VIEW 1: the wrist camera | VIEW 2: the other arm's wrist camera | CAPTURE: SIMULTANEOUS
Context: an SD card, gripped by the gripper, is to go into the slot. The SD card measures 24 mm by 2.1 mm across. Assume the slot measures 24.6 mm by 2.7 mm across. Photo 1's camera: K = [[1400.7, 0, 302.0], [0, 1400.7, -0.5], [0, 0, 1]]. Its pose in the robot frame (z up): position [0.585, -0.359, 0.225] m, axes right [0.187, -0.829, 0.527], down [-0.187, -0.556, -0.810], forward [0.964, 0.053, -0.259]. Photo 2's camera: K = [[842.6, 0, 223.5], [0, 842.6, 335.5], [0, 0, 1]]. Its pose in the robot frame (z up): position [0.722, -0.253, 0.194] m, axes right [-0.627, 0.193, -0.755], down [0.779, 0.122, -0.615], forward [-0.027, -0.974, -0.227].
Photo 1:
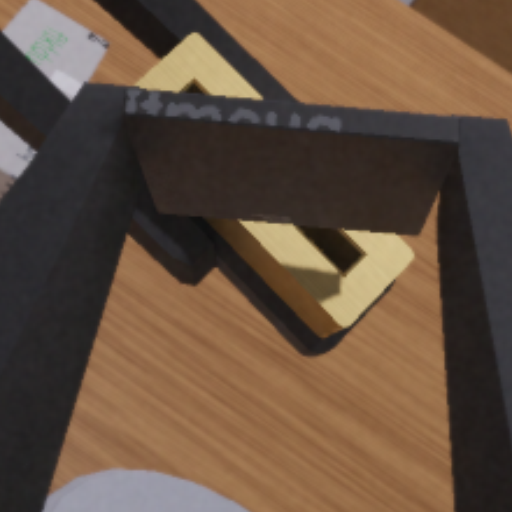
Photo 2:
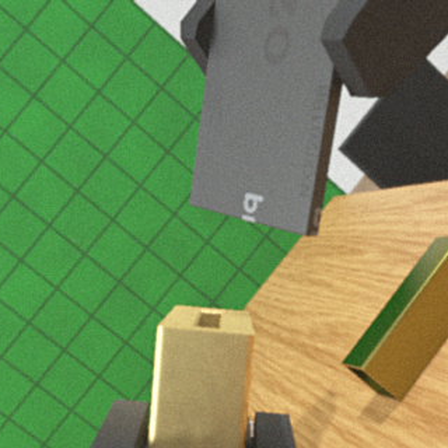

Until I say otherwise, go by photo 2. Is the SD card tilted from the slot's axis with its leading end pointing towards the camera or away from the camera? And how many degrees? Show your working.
If it were straight, the SD card would be seen about 92° from end-on
It's seen about 84° from end-on
Its rear end leans 92 - 84 = 8° towards the camera, so its leading end points away from the camera
Answer: 8° away
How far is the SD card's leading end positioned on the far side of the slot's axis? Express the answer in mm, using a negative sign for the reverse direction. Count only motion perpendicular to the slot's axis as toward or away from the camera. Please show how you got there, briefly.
Photo 2: leading end at (248, 220), slot at (209, 318)
Photo 1: leading end at (289, 213), slot at (268, 176)
Let g be the gap along the axis, d the offset away from photo 2's camera, and s the offset to the right in photo 2
s ≈ 3.9 mm
In photo 2 it looks 13.3 mm out along the axis: 1.0 g + 0.09 d = 13.3
In photo 1 it looks 3.5 mm across the axis (right is positive): 0.98 d - 0.22 s = 3.5
Solving: g = 12.9 mm, d = 4.4 mm
Answer: +4.4
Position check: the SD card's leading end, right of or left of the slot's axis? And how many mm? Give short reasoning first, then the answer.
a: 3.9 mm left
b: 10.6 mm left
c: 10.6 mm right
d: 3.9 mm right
Leading end at (248, 220), slot at (209, 318)
Gap along the axis ≈ 12.9 mm
Pushed straight in, it lands at (240, 317)
Its miss has a component of 30.2 px right
Scale that way ≈ 7.67 px/mm
Offset = 30.2 / 7.67 = 3.9 mm
Answer: d
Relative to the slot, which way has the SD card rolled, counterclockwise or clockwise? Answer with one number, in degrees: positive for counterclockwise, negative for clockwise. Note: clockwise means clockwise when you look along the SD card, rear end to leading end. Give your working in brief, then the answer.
Across its leading end, its midline runs from (242, 219) to (254, 220)
Matched to the slot, that would run from (240, 218) to (256, 221)
So it's rolled about 39° counterclockwise
Answer: +39
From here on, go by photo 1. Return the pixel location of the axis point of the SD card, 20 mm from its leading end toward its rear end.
(290, 158)
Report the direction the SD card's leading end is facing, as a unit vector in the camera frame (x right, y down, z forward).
[-0.01, 0.36, 0.93]
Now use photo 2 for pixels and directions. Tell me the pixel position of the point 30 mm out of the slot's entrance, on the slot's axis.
(229, 77)
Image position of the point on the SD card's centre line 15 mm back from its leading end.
(265, 102)
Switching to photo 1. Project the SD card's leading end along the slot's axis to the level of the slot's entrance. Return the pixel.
(271, 235)
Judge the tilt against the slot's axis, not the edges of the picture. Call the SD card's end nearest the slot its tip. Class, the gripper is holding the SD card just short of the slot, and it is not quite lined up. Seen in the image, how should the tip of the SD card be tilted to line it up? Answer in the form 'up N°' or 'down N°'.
up 3°
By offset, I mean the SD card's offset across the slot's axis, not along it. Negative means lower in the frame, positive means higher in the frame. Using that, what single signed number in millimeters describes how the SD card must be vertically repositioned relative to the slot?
+6.0 mm
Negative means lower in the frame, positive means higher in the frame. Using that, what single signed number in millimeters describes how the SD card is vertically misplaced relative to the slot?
-6.0 mm
